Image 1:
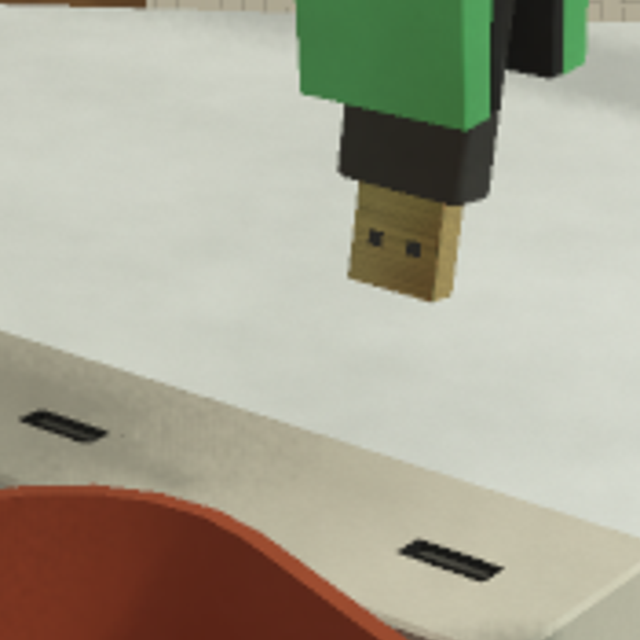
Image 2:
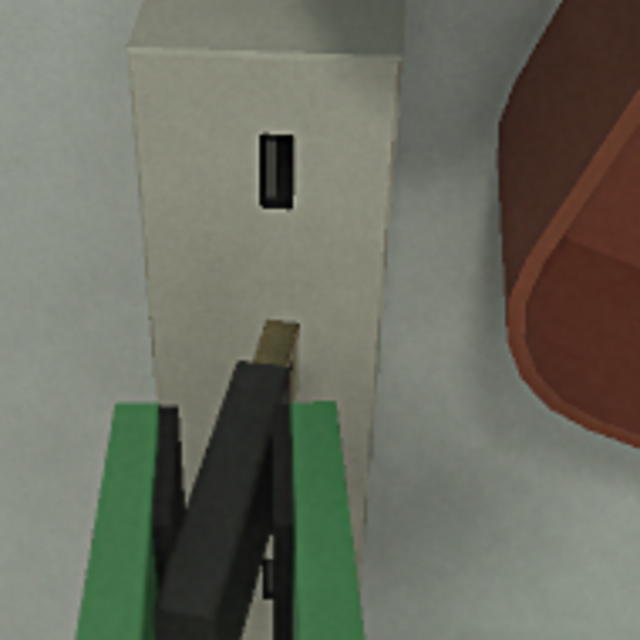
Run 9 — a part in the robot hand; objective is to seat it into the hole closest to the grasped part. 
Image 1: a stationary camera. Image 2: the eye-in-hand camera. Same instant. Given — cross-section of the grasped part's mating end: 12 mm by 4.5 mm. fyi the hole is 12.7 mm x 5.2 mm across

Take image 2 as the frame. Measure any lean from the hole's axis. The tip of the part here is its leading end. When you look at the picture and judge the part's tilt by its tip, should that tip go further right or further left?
The tip should go further left.

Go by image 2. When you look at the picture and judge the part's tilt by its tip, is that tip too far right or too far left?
The tip is too far right.

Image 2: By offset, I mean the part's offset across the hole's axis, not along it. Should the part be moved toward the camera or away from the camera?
toward the camera

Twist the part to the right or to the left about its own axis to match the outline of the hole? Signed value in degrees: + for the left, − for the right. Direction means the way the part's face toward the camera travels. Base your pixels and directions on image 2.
0

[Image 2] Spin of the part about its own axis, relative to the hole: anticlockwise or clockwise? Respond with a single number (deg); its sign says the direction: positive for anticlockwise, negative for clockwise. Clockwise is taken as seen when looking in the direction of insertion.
0
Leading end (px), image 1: [399, 288]
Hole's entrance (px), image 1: [450, 560]
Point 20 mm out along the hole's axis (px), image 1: [460, 407]
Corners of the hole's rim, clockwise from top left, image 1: [394, 552], [418, 538], [506, 568], [482, 583]
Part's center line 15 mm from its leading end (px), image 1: [414, 162]
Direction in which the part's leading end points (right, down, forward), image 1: [-0.10, 0.95, 0.30]
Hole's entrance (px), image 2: [276, 172]
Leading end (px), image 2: [282, 355]
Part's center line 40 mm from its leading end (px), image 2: [215, 572]
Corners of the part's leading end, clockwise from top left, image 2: [266, 317], [299, 321], [298, 391], [266, 387]
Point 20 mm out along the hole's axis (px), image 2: [263, 249]
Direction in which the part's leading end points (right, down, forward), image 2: [0.22, -0.70, 0.69]
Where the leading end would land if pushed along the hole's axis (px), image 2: [301, 213]
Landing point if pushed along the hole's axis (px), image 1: [384, 554]

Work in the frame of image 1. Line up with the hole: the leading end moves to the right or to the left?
Right

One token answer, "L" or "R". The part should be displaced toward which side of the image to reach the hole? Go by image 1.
R
